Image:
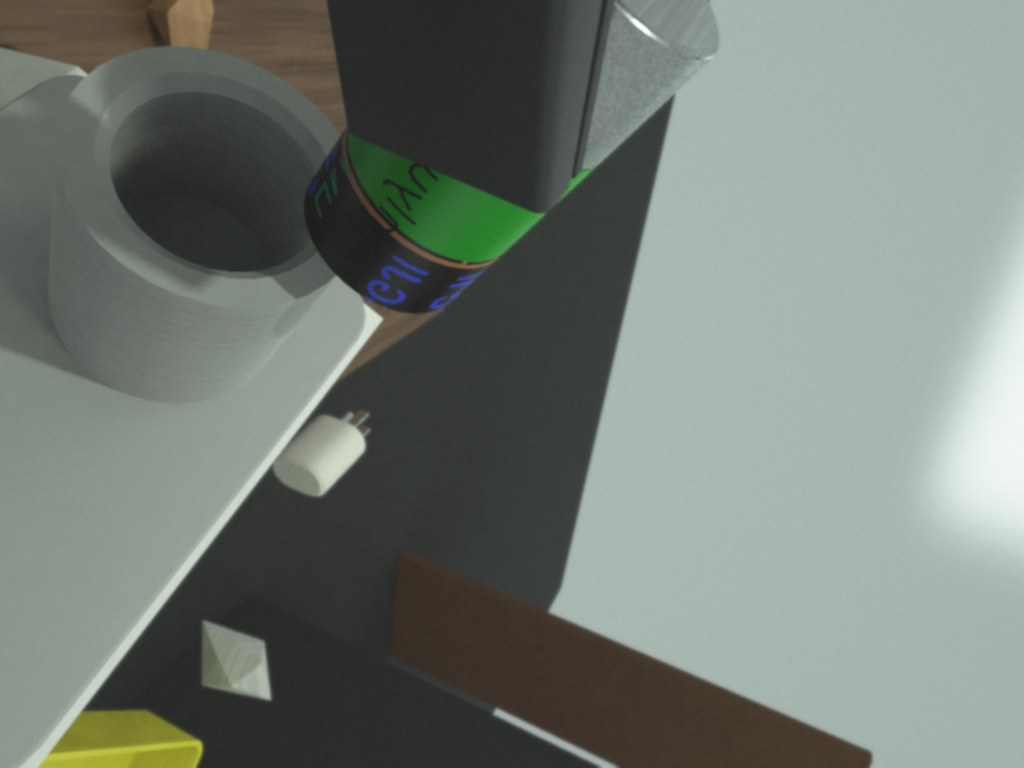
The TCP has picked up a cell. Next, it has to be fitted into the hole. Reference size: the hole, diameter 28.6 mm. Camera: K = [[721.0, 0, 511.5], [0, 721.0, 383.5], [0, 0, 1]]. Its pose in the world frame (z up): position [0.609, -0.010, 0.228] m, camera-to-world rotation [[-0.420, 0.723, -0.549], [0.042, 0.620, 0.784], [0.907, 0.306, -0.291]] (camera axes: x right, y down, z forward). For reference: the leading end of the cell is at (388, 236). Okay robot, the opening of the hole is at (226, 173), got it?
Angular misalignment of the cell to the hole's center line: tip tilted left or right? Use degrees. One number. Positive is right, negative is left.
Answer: -1.7
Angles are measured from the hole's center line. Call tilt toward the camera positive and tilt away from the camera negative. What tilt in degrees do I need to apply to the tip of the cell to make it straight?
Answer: -10.5°
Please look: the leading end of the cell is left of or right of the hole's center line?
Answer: right
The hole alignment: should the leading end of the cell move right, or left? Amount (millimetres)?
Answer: 23.0 mm left
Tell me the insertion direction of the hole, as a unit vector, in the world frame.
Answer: [0.00, 0.78, -0.62]
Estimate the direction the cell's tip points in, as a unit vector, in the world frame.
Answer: [0.18, 0.77, -0.61]
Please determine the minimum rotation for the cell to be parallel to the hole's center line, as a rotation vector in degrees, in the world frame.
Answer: [0, 7, 8]
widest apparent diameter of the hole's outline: 226 px
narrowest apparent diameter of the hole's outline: 168 px
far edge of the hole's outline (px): (272, 109)
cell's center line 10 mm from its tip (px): (423, 195)
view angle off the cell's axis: 47.7 degrees
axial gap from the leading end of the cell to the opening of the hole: 6.5 mm
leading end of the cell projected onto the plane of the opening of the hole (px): (371, 256)
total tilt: 10.6 degrees
